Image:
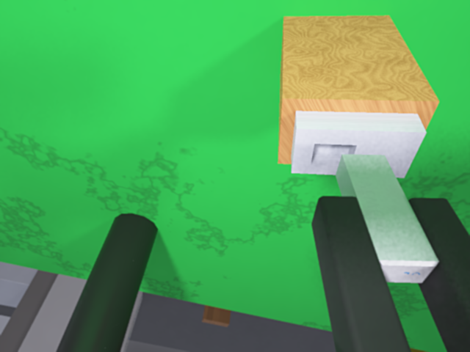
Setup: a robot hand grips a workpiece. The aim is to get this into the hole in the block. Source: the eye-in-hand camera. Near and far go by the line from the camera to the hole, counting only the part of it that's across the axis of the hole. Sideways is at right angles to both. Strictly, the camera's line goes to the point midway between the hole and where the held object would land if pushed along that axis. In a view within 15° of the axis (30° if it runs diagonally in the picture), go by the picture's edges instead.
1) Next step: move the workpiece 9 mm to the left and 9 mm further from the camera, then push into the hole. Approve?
Not yet. Swing the workpiece's back end 6° to the left, pivoting on its tip. Roll it 3° anticlockwise, as seen from its back end. Then make that move, and push it straight in.

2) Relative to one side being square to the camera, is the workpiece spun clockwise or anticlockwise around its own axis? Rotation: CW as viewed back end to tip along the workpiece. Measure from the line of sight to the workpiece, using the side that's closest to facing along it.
clockwise

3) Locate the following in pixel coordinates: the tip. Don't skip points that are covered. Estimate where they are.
(358, 163)

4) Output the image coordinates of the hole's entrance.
(332, 155)

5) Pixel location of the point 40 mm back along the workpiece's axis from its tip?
(396, 259)

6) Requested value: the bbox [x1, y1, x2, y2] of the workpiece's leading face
[337, 154, 380, 172]

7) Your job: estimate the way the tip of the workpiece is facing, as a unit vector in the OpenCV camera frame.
[0.02, -0.68, 0.73]

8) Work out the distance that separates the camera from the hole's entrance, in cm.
14.3 cm

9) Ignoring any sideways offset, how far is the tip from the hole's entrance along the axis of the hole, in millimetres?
16 mm

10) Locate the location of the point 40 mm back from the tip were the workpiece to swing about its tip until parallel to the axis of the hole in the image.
(380, 263)

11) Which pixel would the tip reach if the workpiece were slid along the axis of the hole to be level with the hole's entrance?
(352, 135)

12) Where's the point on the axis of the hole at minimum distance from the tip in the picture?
(337, 183)
